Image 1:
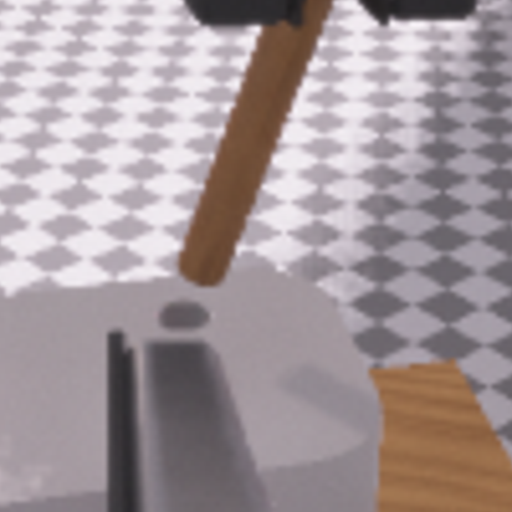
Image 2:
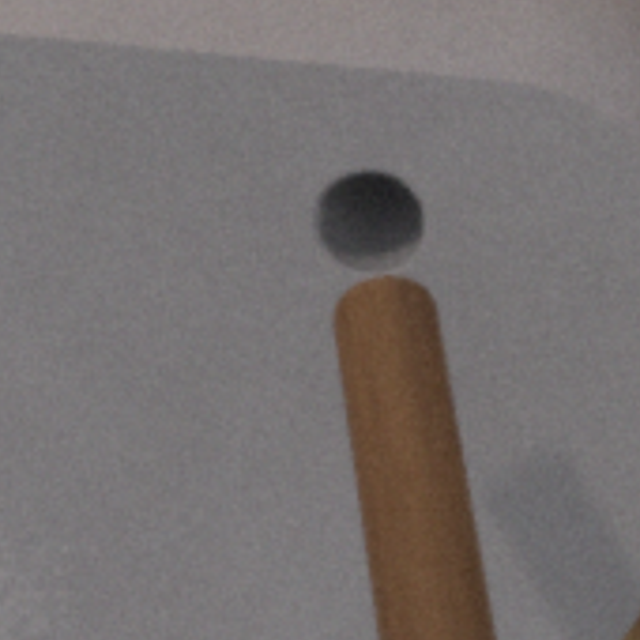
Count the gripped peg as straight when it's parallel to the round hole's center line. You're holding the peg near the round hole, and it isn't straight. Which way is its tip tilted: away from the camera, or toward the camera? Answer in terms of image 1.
away
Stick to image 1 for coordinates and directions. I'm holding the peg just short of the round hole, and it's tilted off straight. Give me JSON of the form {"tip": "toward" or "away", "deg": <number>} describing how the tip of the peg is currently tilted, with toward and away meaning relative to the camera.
{"tip": "away", "deg": 15}
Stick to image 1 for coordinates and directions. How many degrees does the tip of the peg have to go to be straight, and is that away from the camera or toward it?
15°, toward the camera
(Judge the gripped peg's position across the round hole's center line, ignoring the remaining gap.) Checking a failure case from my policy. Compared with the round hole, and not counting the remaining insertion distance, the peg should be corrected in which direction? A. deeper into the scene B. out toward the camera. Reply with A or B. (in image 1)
A
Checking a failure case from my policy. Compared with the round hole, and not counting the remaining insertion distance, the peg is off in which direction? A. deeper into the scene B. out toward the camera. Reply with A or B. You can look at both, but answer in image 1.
B
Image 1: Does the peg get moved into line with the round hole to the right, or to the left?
left
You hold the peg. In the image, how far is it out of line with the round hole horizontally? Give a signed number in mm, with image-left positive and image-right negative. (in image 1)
-2 mm
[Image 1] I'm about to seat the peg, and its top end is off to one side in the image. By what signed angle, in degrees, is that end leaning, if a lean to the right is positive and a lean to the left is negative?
16°
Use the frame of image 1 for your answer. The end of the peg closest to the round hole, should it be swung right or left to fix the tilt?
It should be swung right.
